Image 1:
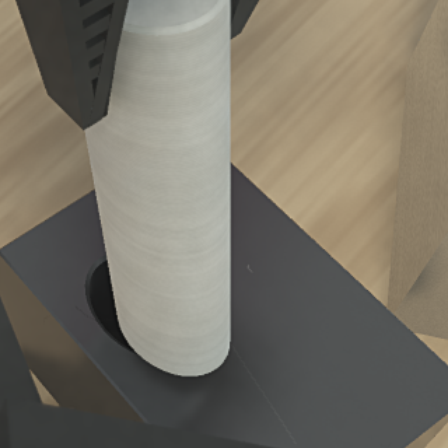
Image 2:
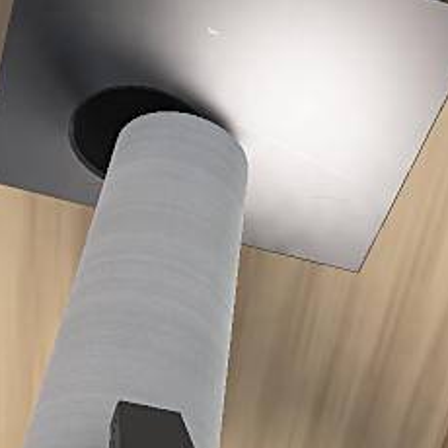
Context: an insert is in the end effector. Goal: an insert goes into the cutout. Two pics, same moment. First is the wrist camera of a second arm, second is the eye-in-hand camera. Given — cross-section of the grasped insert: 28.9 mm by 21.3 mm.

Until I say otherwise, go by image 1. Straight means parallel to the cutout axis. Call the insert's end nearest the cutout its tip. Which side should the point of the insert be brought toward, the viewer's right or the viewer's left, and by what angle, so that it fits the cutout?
The viewer's left, 10°
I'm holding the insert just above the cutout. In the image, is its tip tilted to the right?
Yes
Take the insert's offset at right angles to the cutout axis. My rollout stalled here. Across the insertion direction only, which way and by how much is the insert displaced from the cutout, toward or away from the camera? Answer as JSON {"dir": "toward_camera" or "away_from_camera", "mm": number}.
{"dir": "toward_camera", "mm": 5.5}
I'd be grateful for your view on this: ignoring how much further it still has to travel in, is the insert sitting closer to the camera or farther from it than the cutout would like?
closer
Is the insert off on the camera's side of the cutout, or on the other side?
the camera's side
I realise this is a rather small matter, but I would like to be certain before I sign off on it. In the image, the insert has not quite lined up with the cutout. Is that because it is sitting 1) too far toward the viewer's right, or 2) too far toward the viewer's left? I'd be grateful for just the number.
1
